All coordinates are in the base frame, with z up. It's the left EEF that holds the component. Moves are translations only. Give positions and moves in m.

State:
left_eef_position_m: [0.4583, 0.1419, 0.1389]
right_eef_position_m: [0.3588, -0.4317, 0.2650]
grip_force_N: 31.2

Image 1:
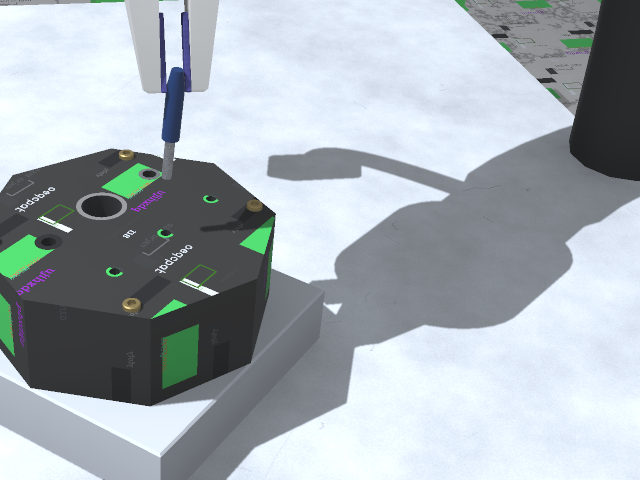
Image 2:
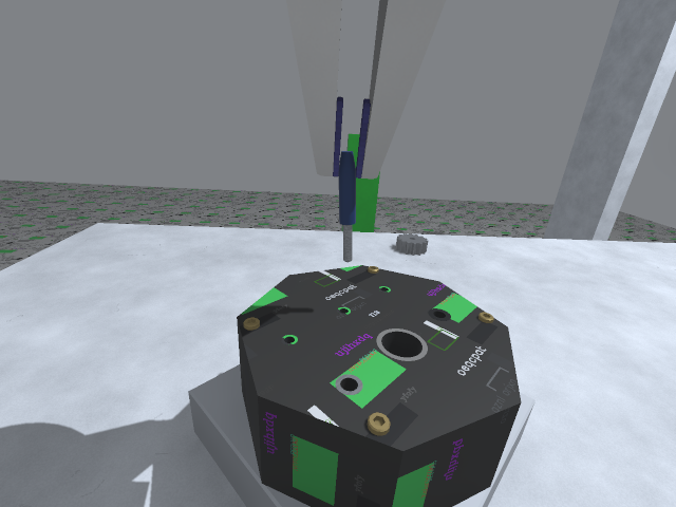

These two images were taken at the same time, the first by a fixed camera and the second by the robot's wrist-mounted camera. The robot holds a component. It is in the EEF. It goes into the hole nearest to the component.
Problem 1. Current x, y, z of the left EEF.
[0.4583, 0.1419, 0.1389]
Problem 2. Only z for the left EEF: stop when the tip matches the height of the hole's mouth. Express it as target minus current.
[0.0000, 0.0000, -0.0264]
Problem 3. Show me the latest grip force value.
31.2 N
